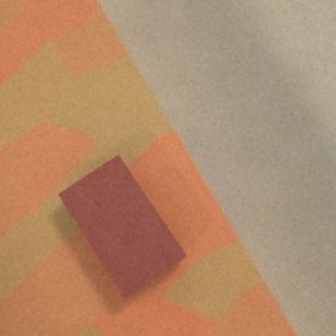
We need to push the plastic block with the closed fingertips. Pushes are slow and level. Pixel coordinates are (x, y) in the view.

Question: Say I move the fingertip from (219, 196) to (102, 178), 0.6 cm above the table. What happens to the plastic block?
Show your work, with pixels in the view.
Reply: In the view, it goes mostly left.
The center of mass is at (123, 225).
The push's line passes above the center of mass.
Pushing left, above the center of mass, turns it counterclockwise.
Answer: It slides, and turns counterclockwise by about 30° (seen from above).
